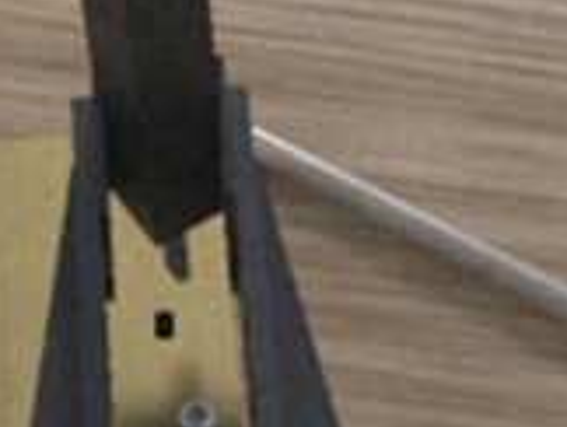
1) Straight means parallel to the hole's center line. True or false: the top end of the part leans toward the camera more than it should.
False

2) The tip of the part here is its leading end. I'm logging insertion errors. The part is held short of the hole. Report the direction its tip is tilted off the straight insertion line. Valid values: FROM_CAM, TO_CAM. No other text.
TO_CAM

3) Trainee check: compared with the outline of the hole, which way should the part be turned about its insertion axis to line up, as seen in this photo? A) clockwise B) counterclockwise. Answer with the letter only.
A

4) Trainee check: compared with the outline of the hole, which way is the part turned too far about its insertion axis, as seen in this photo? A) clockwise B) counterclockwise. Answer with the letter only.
B

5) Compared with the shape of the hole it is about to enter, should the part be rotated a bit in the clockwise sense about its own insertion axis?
Yes

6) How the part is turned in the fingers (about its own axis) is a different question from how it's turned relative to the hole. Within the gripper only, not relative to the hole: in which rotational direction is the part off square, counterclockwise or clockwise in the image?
Counterclockwise

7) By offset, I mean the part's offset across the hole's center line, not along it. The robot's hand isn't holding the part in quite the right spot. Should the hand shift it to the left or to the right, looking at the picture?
It should shift it to the left.

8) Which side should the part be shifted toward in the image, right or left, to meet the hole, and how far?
Left, 2.4 mm

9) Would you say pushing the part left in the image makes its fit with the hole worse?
No
